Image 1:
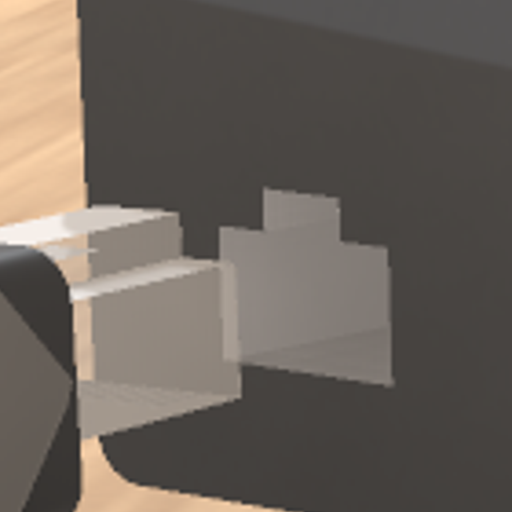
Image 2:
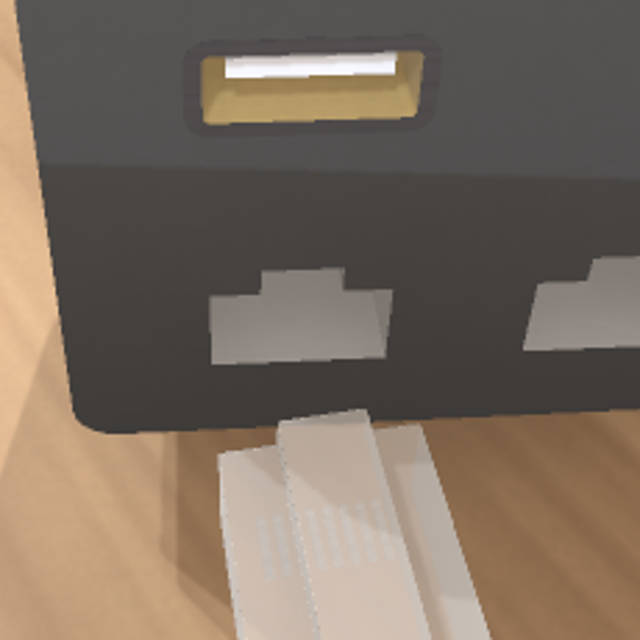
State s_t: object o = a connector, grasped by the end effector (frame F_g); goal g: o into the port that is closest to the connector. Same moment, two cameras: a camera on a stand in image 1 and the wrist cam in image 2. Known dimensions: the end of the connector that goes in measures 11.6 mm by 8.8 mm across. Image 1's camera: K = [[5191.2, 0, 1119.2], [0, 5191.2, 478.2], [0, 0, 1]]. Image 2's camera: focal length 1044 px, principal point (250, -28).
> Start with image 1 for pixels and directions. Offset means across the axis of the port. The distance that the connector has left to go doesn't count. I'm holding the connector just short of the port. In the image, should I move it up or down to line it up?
down

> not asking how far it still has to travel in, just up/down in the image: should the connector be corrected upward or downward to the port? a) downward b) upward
a

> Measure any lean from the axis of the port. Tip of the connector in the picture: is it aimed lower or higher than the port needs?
higher

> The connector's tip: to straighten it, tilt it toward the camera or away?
Toward, by 6°.

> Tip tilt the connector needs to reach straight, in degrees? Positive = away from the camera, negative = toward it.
-6°

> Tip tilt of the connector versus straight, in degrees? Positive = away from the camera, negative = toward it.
+6°
